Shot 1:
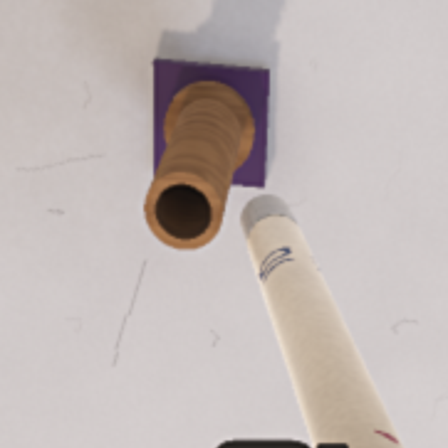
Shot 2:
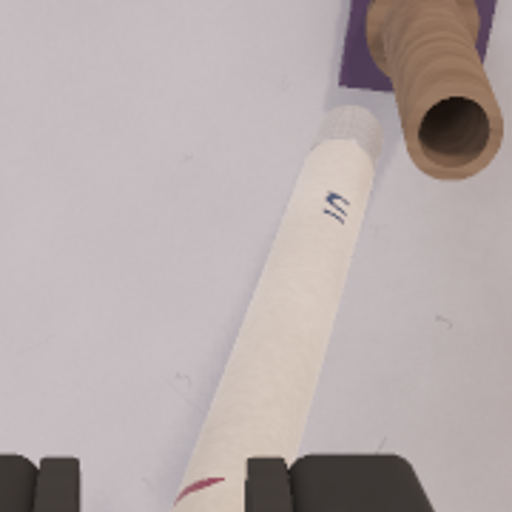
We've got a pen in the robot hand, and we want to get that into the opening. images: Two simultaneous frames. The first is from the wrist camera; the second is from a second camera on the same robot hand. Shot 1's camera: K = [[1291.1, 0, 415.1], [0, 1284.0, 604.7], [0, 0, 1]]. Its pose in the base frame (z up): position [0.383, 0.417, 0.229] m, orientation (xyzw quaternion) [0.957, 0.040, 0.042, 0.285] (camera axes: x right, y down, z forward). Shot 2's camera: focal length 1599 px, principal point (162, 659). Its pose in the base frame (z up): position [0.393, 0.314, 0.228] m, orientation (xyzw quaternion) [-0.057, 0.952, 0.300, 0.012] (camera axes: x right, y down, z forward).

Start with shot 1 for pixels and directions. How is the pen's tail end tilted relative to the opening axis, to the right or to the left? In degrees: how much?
right, 7°
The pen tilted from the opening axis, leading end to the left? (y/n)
yes
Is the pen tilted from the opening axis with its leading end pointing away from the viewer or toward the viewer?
away
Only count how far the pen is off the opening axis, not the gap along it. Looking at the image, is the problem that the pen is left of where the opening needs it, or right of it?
It's right of it.
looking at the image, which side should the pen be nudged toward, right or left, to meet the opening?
left
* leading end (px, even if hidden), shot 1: (266, 219)
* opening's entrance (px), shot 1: (183, 212)
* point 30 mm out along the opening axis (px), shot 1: (159, 287)
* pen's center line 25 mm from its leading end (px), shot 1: (288, 274)
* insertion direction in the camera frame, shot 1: [-0.06, -0.55, 0.83]
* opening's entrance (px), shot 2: (454, 132)
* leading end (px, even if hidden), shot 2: (350, 136)
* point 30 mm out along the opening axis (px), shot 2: (483, 229)
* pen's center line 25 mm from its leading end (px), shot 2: (321, 223)
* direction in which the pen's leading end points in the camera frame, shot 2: [0.20, -0.59, 0.79]
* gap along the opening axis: 3.0 mm
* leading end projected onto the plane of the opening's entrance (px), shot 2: (349, 127)
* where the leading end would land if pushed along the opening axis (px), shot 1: (267, 213)
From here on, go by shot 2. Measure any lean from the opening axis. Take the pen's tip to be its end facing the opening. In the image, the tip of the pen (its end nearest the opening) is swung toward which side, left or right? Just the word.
right
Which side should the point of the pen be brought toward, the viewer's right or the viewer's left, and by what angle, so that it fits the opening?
The viewer's left, 8°
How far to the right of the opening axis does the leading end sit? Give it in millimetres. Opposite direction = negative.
-10.7
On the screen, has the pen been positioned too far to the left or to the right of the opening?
It has been positioned too far to the left.
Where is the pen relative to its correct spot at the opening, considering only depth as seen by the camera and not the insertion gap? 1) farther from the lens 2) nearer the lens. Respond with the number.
2
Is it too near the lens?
Yes
